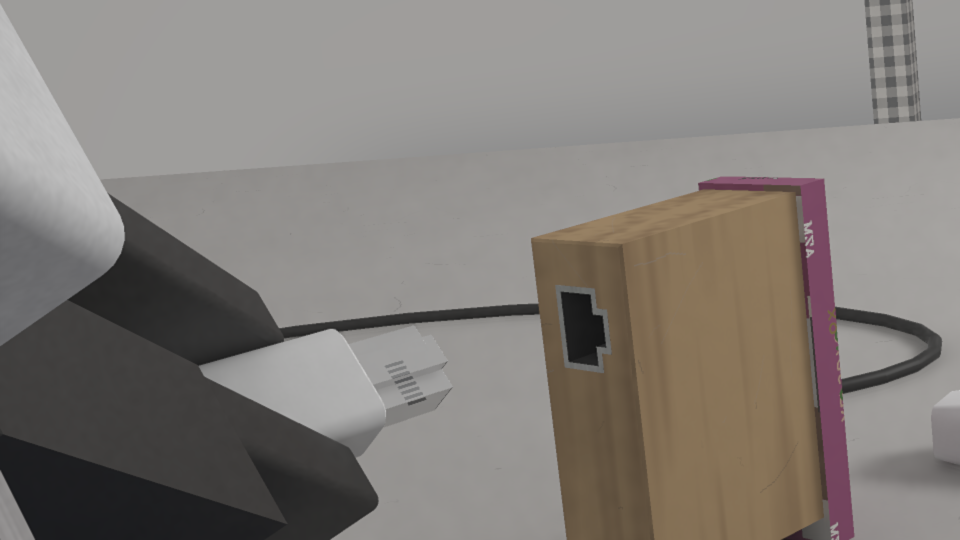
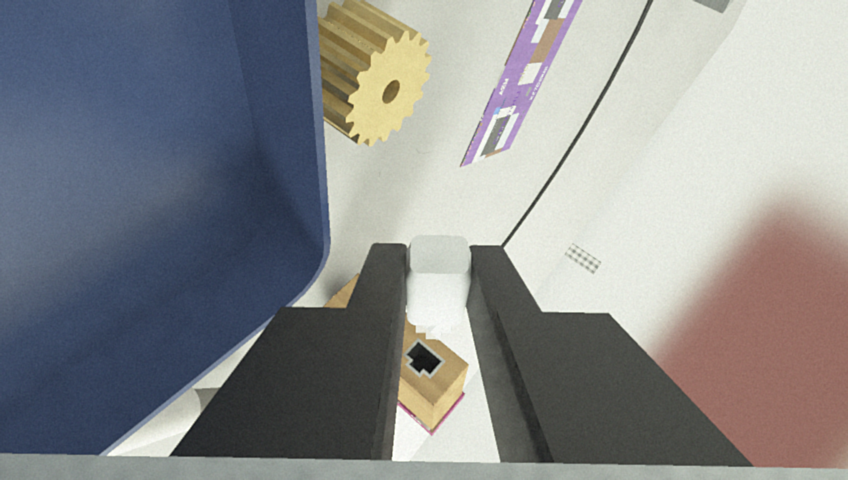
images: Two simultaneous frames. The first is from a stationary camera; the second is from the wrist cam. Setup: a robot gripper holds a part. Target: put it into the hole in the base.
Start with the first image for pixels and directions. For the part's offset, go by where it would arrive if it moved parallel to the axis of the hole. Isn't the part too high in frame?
Yes

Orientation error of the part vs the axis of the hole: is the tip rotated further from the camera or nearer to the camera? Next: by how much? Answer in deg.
further, 0.3°

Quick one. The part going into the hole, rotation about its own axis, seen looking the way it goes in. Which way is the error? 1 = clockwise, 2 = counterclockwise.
2

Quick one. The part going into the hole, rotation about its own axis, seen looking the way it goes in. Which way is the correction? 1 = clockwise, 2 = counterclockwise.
1

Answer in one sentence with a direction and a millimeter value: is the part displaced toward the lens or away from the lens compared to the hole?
It is displaced 3.3 mm away from the lens.
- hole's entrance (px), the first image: (579, 328)
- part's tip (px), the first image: (425, 367)
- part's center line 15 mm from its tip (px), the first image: (347, 391)
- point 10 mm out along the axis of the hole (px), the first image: (535, 343)
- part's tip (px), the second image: (433, 323)
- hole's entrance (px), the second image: (424, 357)
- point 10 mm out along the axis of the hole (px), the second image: (424, 349)
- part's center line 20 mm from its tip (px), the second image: (435, 299)
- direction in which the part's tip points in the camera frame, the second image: [-0.01, 0.50, 0.87]
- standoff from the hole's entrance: 29.6 mm
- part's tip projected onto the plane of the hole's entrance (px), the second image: (432, 352)
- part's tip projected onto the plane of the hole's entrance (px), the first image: (562, 321)

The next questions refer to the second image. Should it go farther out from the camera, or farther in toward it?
Farther in toward the camera, 2.4 mm.

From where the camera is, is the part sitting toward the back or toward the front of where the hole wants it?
back
